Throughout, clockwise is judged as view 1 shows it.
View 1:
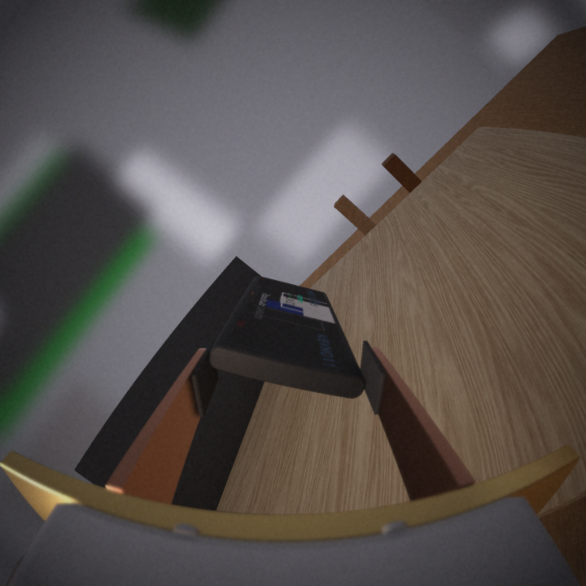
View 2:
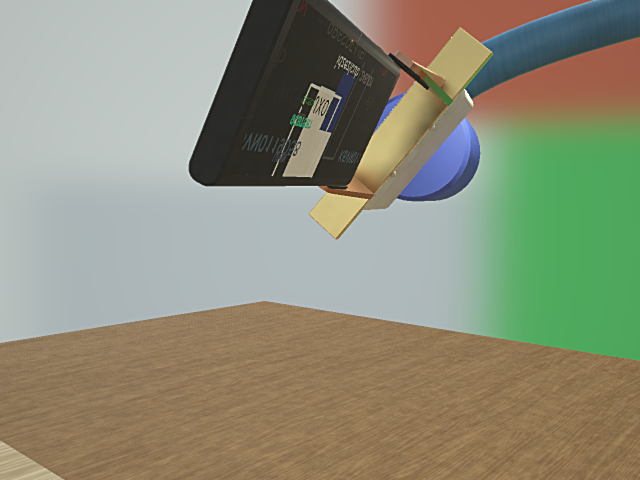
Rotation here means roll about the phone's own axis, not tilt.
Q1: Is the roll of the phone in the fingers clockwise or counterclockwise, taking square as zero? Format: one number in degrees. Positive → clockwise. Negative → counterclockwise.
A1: +15
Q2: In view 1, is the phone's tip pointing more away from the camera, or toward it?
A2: Away
